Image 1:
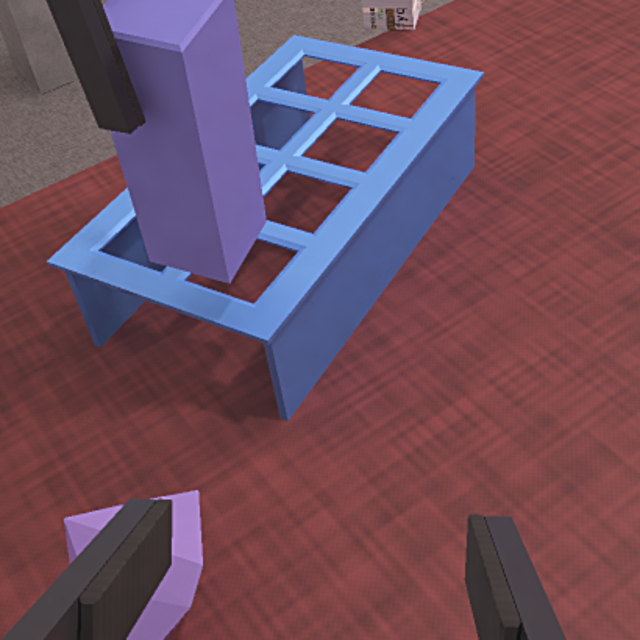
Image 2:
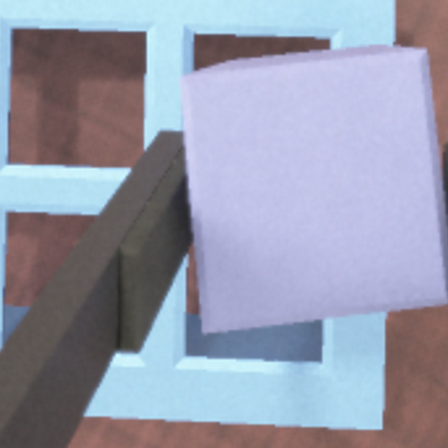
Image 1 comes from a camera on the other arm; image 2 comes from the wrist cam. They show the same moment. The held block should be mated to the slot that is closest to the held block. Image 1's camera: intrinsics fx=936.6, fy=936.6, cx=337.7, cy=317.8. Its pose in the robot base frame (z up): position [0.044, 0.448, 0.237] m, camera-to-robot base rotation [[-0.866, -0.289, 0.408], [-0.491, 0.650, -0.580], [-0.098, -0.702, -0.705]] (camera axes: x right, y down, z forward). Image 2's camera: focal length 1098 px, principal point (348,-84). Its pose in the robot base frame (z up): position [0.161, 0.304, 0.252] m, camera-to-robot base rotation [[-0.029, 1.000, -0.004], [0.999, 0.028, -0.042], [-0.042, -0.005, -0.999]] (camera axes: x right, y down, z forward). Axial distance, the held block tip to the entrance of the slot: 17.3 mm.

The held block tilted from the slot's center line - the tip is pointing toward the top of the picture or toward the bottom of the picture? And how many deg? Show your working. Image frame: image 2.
Tip at (312,126)
50 mm back along its center line: (314,157)
If it were straight, that would be at (283,198)
The difference has a component of 40.3 px toward the top of the picture
At about 7.7 px/mm, that's 40.3 / 7.7 = 5.2 mm
Its rear end leans asin(5.2 / 50) = 6° that way, so its tip points toward the bottom of the picture
Answer: Down, 6 degrees

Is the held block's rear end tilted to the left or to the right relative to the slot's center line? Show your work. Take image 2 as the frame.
Tip at (312,126)
50 mm back along its center line: (314,157)
If it were straight, that would be at (283,198)
The difference has a component of 30.5 px to the right
At about 7.67 px/mm, that's 30.5 / 7.67 = 4.0 mm
Its rear end leans asin(4.0 / 50) = 5° that way, so its tip points to the left
Answer: Right

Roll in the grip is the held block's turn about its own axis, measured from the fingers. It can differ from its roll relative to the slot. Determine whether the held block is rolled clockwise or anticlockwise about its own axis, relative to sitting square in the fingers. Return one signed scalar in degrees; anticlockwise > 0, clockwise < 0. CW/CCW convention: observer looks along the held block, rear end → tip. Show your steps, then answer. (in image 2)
Across its tip, its midline runs from (244,134) to (380,118)
Square in the fingers, that would run from (244,123) to (380,129)
So it's rolled about 9° anticlockwise
Answer: 9

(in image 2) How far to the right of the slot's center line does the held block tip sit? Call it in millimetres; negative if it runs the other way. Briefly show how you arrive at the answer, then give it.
Tip at (312,126), slot at (259,105)
Gap along the axis ≈ 17.3 mm
Pushed straight in, it lands at (319,109)
Its miss has a component of 59.5 px to the right
Scale that way ≈ 5.21 px/mm
Offset = 59.5 / 5.21 = 11.4 mm
Answer: 11.4

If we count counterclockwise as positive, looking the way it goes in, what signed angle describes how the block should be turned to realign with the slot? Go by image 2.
-8°
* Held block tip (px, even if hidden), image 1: (209,243)
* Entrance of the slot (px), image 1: (241,263)
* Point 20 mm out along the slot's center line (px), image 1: (230,214)
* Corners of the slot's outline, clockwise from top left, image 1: (230,227), (298,248), (253,302), (183,278)
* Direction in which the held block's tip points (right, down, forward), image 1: [0.04, 0.62, 0.79]
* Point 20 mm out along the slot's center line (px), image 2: (245,125)
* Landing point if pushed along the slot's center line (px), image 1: (220,285)

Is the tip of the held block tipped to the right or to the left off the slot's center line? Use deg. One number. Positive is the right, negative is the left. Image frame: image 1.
-1

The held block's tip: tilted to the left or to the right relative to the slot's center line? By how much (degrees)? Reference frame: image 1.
Left, 1 degree
